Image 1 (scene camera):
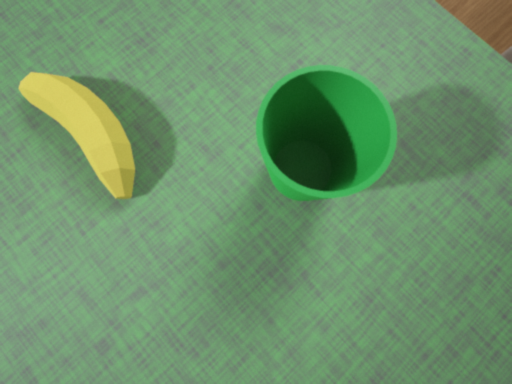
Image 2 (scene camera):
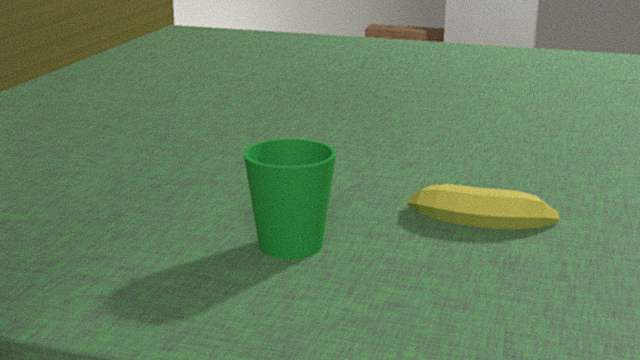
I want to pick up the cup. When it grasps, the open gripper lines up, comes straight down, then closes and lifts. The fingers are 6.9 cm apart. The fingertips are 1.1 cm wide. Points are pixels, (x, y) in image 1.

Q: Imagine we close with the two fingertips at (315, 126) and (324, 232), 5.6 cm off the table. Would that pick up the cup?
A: Yes
